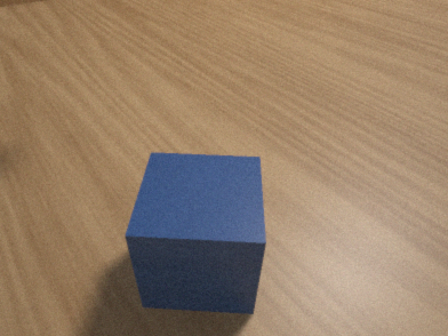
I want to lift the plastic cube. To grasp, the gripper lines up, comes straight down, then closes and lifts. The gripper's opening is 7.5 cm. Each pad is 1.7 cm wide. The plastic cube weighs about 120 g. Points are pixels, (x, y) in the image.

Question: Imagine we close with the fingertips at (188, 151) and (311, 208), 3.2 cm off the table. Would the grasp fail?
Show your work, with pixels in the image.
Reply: Way in: clear.
The fingers overlap it by 1.9 cm from their tips.
They meet a corner or a slope.
That's too steep for friction to hold.
Answer: Yes.
